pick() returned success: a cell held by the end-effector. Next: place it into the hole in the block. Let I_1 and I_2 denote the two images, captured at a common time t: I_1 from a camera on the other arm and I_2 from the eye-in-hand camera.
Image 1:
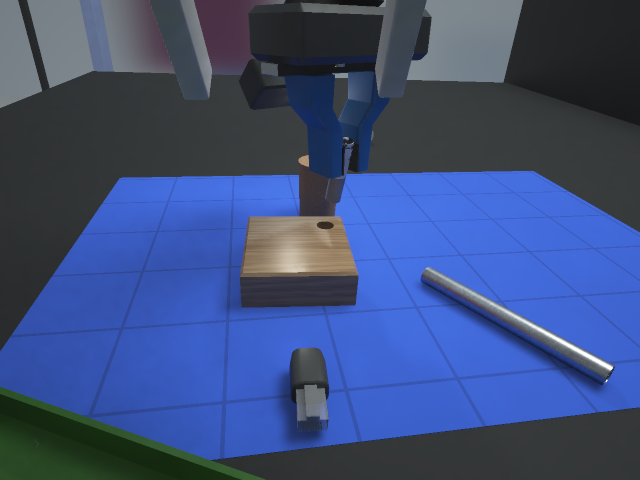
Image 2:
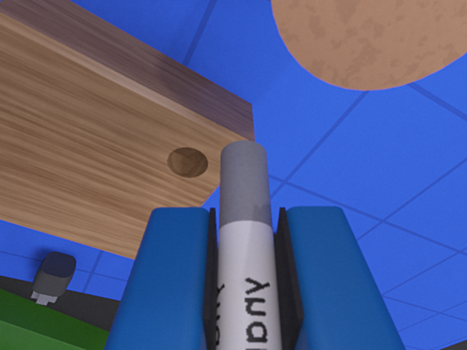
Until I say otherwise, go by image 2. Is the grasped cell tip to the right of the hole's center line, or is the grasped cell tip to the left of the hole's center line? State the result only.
Right

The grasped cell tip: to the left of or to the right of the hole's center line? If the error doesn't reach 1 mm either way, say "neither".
Right

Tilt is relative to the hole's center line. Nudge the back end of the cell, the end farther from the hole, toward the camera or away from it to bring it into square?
Toward the camera

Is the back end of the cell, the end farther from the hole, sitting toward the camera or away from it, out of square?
Away from it

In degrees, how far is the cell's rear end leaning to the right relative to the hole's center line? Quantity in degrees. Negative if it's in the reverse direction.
1

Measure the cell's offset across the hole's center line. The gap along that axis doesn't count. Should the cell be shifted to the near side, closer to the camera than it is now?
No

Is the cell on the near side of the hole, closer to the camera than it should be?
Yes
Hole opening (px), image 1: x=325, y=225
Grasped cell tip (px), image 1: x=332, y=199
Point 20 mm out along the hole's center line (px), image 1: x=326, y=196
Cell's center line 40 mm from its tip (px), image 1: x=344, y=145
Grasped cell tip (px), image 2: x=243, y=154
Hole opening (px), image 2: x=187, y=163
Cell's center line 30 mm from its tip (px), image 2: x=247, y=289
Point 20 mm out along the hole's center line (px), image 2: x=179, y=220
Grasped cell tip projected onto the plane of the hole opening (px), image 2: x=242, y=127
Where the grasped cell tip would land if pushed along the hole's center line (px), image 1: x=331, y=213

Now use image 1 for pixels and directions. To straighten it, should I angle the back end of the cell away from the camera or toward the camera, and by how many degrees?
Away from the camera, 9 degrees

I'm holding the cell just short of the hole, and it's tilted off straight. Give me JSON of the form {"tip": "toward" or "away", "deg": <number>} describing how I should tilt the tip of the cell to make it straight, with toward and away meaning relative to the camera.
{"tip": "toward", "deg": 9}

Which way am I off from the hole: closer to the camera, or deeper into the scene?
Deeper into the scene.
